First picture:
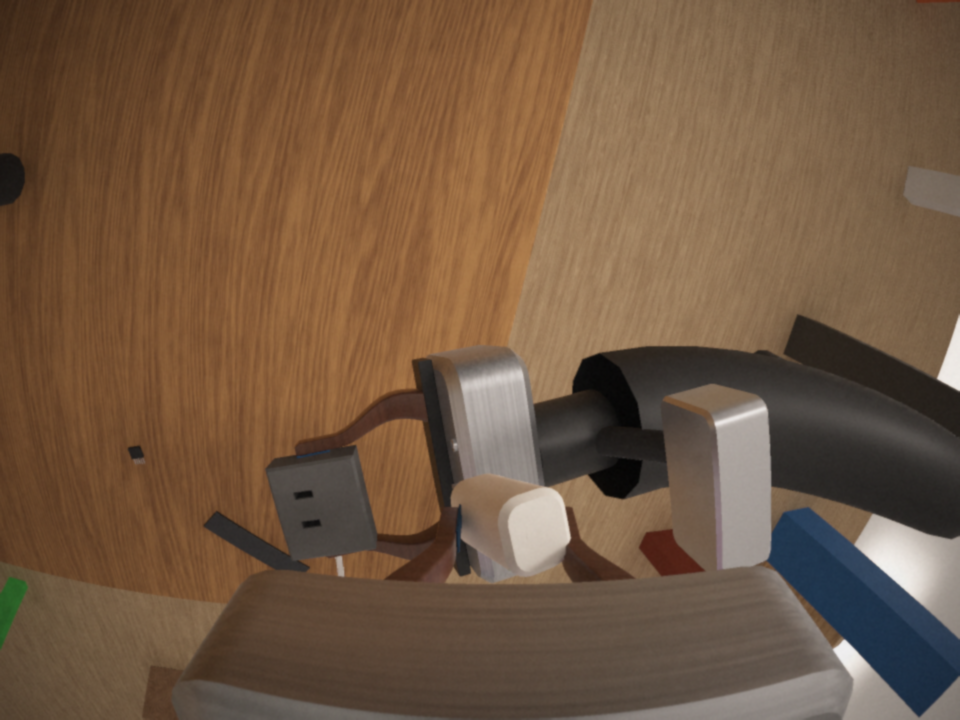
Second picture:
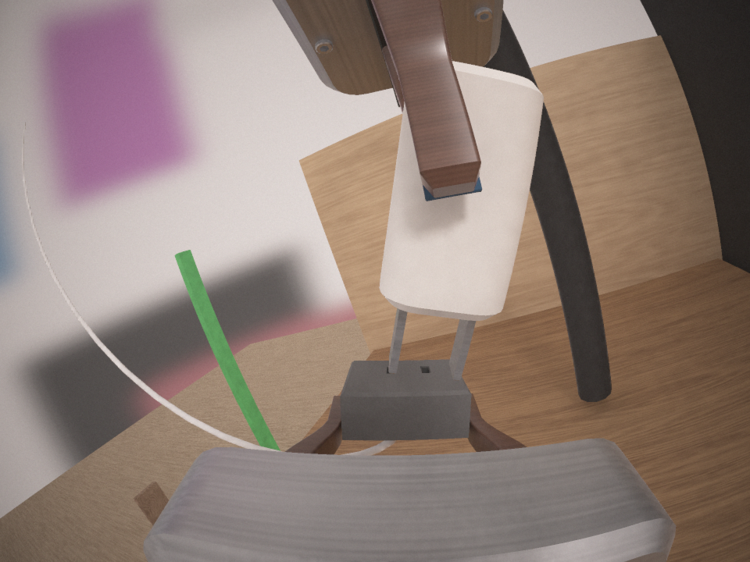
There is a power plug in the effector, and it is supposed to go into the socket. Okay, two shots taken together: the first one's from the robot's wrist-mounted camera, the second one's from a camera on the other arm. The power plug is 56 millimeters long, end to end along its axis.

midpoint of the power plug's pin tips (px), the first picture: (463, 501)
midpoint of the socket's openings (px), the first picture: (307, 509)
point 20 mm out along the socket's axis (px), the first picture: (298, 530)
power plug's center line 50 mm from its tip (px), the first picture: (528, 529)
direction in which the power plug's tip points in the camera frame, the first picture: [-0.37, 0.11, 0.92]
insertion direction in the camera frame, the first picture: [-0.16, -0.08, 0.98]
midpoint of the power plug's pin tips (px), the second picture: (423, 369)
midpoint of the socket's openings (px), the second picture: (408, 369)
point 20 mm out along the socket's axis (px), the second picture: (408, 316)
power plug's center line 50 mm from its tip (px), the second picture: (470, 108)
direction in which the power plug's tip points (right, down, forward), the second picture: [-0.13, 0.94, 0.33]
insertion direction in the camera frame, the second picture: [0.02, 1.00, 0.08]
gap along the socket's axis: 20.1 mm
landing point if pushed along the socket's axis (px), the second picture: (421, 455)
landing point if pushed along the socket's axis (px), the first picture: (457, 482)

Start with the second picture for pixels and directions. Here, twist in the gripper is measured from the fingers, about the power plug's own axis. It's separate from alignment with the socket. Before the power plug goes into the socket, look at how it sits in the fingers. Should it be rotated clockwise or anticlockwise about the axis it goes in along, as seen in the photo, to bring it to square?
It should be rotated clockwise.

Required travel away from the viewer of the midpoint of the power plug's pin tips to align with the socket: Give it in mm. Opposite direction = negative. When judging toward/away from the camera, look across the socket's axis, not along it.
60.8

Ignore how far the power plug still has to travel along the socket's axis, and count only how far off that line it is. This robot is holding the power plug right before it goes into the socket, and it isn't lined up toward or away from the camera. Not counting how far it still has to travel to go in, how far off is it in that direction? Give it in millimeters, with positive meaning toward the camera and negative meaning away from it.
+60.8 mm

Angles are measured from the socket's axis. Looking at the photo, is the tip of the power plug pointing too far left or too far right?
It's pointing too far left.

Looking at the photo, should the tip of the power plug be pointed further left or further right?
It should be pointed further right.

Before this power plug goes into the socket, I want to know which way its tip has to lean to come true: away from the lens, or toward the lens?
Toward the lens

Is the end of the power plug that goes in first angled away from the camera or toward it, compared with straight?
away
